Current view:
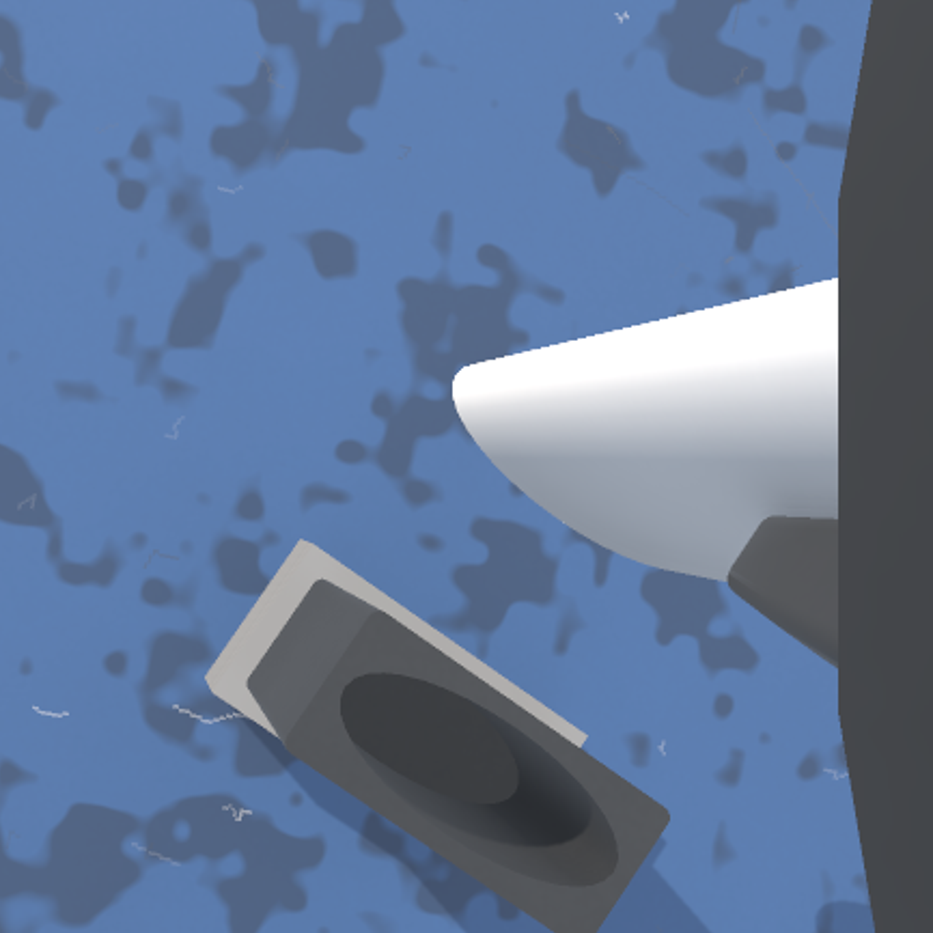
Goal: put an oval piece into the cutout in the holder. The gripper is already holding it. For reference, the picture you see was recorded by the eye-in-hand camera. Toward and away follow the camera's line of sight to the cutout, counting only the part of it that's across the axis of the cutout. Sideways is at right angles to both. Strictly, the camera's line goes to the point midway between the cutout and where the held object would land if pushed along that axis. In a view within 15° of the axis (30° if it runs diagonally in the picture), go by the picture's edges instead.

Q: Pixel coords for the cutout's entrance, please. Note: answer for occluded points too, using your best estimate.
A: x=480, y=780
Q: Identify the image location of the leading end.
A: x=585, y=468
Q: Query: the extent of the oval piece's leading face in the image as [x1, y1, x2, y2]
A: [452, 364, 715, 570]
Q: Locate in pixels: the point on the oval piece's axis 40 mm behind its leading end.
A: x=780, y=473
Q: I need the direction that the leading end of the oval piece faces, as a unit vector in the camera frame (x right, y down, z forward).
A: [-0.15, 0.00, 0.99]
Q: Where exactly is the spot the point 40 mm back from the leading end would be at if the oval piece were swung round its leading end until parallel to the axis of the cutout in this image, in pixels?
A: x=778, y=473
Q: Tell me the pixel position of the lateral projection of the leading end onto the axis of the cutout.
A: x=481, y=781
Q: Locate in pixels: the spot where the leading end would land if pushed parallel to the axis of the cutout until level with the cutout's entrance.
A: x=584, y=468
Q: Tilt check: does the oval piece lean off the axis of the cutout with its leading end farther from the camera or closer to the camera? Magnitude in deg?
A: 0°
